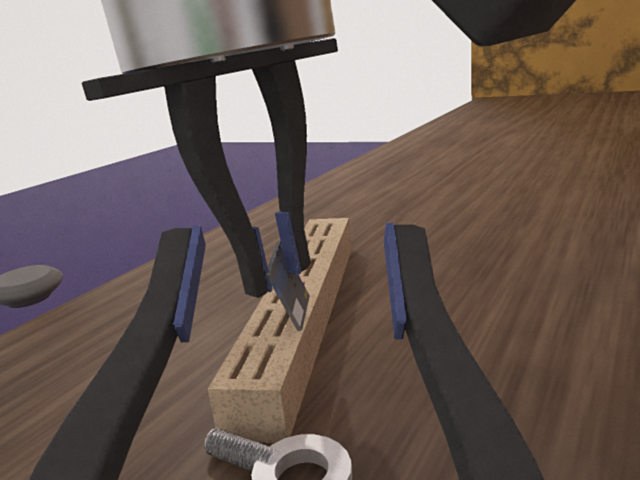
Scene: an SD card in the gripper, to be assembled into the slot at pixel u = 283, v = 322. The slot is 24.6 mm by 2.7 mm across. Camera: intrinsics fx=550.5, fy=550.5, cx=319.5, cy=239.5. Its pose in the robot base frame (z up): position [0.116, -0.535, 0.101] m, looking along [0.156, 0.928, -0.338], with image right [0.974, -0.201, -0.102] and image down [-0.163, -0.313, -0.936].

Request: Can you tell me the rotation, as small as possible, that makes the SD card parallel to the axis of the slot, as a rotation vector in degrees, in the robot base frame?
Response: [-5, 19, 0]

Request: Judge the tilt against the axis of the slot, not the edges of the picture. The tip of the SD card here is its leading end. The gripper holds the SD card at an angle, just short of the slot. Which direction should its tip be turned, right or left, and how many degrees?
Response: Left, 18 degrees

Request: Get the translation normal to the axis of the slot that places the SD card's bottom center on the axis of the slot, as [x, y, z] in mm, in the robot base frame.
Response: [-9.4, 4.5, 0.0]

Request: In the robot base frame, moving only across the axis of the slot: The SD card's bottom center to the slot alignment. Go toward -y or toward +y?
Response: +y

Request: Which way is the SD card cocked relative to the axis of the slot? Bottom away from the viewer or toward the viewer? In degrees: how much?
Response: 7 deg away

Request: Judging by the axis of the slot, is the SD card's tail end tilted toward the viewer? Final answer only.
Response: Yes

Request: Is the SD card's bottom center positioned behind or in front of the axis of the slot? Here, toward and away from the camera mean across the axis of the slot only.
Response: In front

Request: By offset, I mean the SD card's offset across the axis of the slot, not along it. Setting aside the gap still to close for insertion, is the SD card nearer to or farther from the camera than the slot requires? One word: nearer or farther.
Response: nearer

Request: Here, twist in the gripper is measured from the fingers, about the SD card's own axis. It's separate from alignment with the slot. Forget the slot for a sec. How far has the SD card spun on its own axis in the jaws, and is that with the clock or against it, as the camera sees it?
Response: 29 degrees against the clock

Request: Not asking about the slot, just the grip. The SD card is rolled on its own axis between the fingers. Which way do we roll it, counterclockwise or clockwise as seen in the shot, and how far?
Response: Clockwise, 29°

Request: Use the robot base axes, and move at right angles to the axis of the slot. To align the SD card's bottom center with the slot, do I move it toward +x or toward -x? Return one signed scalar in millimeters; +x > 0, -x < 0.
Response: -9.4

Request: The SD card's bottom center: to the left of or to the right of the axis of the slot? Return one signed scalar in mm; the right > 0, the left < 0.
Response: 9.8
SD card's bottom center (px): (304,313)
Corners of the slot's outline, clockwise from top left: (286,309), (292,309), (279,335), (273,335)
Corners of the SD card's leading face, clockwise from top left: (305,297), (310,296), (302,330), (297,331)
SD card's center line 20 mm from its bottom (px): (285,278)
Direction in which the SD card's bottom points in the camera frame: [0.39, 0.80, 0.45]
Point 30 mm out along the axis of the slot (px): (274,260)
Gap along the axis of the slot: 4.7 mm
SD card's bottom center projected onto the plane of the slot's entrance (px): (305,322)
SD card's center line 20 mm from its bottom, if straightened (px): (299,271)
